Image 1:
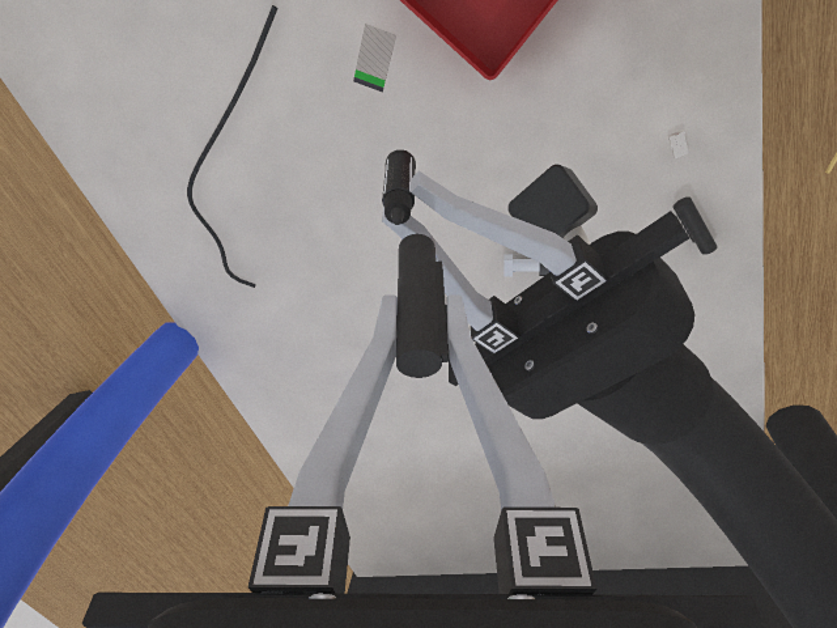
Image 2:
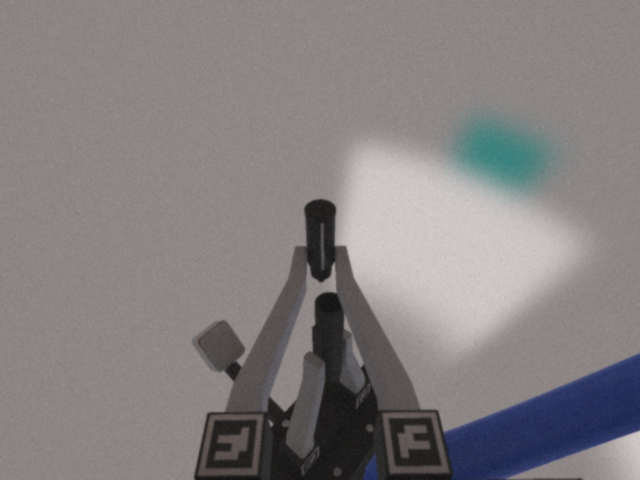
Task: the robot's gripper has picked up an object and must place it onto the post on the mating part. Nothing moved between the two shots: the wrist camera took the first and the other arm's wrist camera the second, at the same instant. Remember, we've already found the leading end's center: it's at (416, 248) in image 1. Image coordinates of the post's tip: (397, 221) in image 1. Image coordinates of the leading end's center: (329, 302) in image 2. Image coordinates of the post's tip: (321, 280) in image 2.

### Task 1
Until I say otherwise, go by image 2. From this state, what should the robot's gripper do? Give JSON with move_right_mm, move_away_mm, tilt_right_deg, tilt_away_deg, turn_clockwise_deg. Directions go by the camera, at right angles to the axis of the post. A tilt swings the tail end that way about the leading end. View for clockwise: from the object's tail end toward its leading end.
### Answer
{"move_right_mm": -4.0, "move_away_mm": 12.8, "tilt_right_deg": 0, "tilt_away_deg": 1, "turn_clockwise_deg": 0}
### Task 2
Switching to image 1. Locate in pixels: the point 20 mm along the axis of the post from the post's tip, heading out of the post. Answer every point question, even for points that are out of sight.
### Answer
(394, 256)
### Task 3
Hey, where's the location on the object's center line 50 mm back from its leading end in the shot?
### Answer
(418, 350)
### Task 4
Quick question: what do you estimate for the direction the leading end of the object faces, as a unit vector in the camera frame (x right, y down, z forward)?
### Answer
[-0.01, -0.73, 0.69]
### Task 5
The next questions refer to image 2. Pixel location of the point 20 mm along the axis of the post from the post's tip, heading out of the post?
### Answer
(321, 307)
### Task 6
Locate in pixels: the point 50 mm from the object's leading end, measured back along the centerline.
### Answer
(329, 364)
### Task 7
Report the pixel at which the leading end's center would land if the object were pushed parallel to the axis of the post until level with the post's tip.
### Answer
(329, 301)
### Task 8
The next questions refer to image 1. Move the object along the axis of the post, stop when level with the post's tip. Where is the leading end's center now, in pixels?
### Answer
(416, 246)
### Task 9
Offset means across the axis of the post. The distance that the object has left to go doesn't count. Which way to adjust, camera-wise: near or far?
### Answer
Near.
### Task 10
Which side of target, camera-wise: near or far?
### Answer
Far.
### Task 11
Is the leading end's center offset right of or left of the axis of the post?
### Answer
Right
